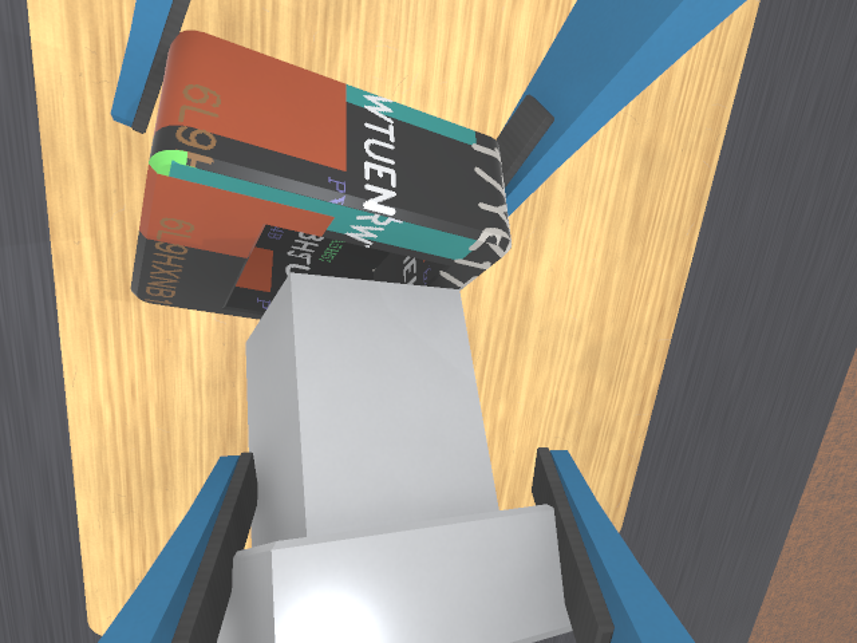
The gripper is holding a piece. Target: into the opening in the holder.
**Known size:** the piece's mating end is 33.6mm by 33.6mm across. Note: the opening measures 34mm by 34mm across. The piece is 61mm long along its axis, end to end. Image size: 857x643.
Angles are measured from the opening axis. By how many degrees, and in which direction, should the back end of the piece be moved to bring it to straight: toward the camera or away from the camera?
2°, toward the camera

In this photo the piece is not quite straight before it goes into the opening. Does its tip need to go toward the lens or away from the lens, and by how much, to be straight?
Away from the lens, 2°

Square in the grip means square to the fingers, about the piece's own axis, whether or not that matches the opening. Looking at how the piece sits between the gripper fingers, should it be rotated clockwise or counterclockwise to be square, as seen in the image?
Counterclockwise

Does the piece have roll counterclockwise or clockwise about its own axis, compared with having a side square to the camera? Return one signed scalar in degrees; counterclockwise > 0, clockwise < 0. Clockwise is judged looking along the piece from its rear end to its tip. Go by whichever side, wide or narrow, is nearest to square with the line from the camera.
-23

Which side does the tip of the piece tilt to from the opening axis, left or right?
left

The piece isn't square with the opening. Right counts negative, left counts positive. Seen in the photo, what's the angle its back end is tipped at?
-5°

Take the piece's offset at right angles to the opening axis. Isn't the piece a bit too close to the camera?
No

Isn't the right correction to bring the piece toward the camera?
Yes
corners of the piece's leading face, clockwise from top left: (290, 272), (459, 289), (387, 347), (245, 342)
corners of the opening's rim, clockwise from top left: (265, 226), (447, 266), (374, 331), (225, 308)
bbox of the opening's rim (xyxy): [225, 226, 447, 331]
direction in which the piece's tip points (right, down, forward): [-0.14, -0.92, 0.35]
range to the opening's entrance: 11.4 cm
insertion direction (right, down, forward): [-0.05, -0.92, 0.40]
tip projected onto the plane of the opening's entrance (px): (348, 299)
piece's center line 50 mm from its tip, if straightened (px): (347, 586)
